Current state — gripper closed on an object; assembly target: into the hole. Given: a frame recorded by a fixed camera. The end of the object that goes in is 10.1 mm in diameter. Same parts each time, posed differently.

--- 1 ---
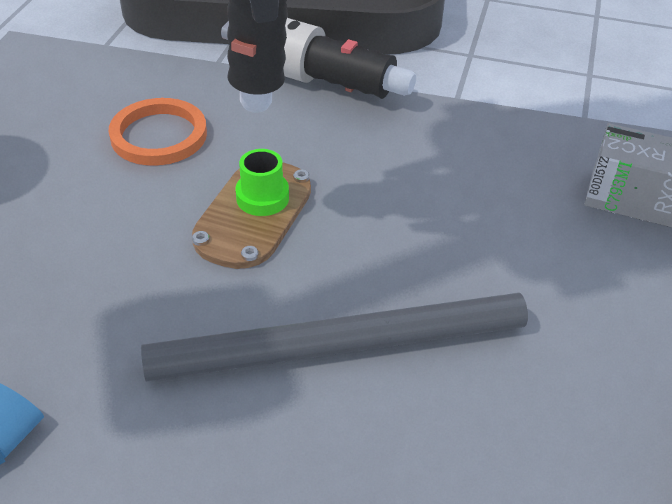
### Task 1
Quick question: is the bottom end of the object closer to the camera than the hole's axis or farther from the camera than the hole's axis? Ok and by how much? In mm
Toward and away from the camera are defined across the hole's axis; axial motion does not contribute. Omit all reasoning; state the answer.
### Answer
1.3 mm closer
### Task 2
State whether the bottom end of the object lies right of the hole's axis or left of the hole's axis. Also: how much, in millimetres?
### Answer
0.6 mm left
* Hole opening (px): (260, 162)
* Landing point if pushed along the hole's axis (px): (259, 164)
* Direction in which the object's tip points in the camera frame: [-0.08, 0.68, 0.73]

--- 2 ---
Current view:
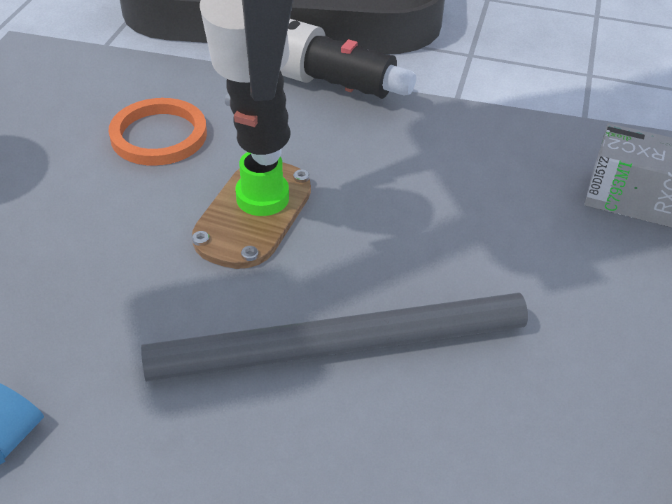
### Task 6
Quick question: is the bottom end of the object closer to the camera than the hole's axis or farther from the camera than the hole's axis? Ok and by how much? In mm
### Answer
0.4 mm closer
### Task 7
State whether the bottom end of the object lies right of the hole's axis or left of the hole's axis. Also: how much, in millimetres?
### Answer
2.2 mm right
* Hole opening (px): (260, 162)
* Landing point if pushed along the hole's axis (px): (267, 162)
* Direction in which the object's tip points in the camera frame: [0.05, 0.58, 0.81]

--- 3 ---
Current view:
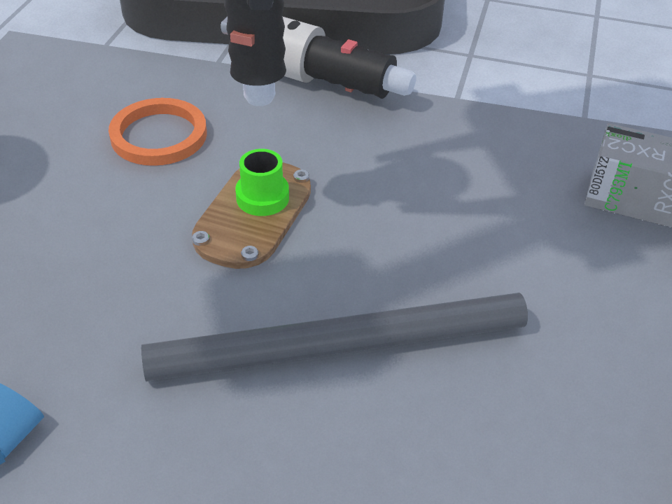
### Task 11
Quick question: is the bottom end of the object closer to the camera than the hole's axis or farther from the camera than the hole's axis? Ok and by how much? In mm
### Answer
3.5 mm farther
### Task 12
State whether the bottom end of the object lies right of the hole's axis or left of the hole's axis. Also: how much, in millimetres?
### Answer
0.7 mm right
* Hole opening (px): (260, 162)
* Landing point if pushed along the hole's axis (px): (262, 155)
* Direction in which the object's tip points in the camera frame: [-0.01, 0.73, 0.68]

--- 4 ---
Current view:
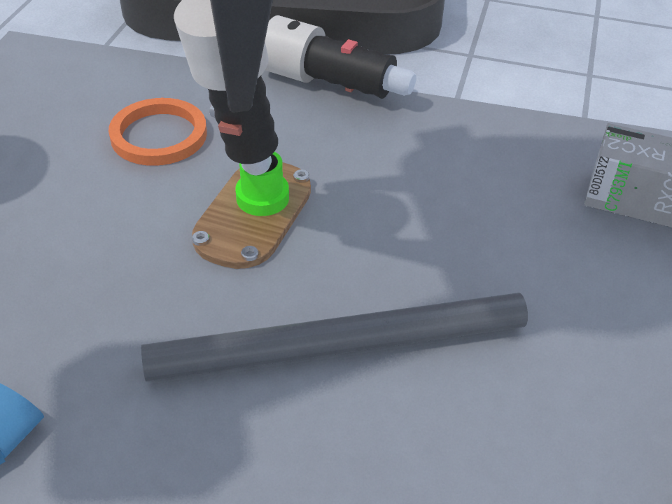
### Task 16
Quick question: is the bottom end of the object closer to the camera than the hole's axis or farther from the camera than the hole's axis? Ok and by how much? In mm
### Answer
3.2 mm closer
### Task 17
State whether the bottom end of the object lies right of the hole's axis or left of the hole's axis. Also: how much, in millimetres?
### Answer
1.1 mm left
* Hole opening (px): (260, 162)
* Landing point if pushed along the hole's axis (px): (257, 168)
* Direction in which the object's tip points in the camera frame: [0.11, 0.60, 0.79]

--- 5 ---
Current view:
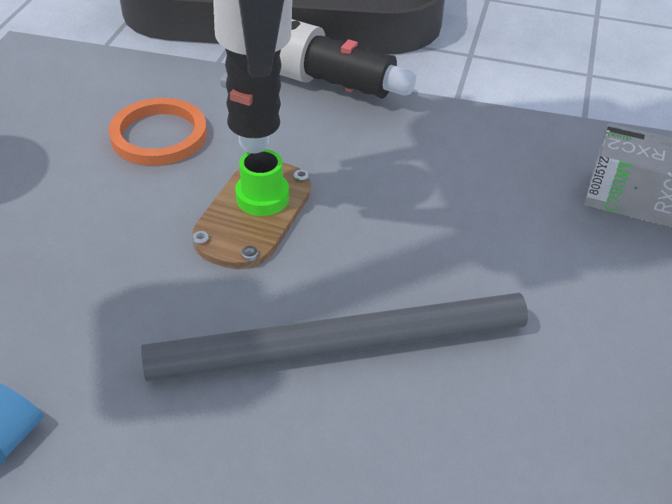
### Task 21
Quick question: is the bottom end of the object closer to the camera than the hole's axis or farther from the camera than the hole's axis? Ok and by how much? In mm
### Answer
6.4 mm farther
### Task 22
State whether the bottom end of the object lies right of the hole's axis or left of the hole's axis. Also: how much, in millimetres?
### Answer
2.0 mm left
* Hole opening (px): (260, 162)
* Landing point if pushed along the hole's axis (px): (254, 150)
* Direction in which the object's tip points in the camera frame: [-0.07, 0.68, 0.73]

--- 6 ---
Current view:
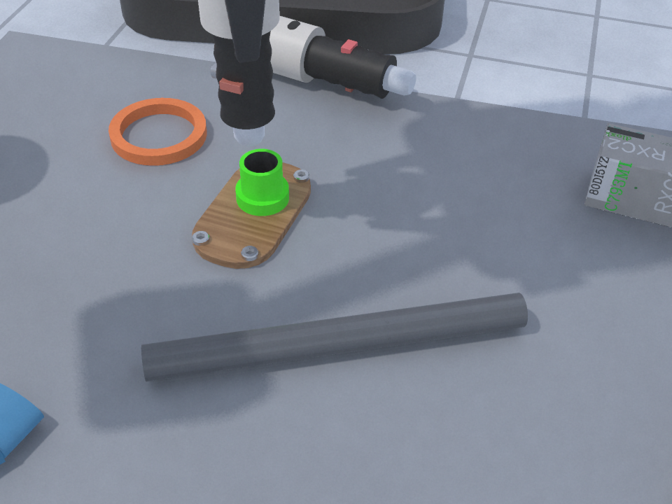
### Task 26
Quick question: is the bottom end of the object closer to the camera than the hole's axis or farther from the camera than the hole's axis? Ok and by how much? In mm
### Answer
0.6 mm closer
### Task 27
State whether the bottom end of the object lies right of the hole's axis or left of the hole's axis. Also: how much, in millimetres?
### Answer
3.2 mm left
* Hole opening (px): (260, 162)
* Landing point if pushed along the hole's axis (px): (251, 163)
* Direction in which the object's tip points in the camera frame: [-0.01, 0.70, 0.71]

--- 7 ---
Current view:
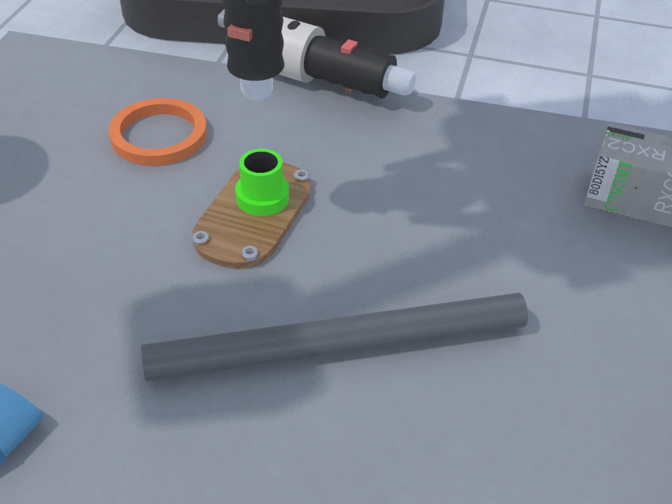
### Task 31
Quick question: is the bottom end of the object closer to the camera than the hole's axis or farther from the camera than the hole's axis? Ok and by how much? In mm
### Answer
0.0 mm
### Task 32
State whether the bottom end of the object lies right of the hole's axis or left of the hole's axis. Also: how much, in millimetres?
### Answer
0.0 mm
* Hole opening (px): (260, 162)
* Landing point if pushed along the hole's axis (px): (260, 162)
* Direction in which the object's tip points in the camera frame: [-0.02, 0.70, 0.71]

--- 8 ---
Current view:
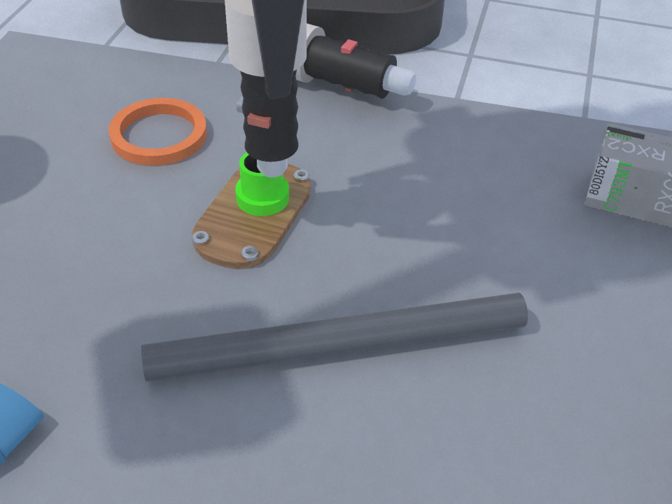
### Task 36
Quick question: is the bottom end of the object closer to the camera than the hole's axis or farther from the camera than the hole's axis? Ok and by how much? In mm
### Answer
4.4 mm closer
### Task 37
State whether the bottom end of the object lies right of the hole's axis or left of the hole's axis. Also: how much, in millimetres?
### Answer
3.8 mm right
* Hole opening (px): (260, 162)
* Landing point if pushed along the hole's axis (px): (272, 169)
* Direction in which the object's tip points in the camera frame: [-0.02, 0.70, 0.71]
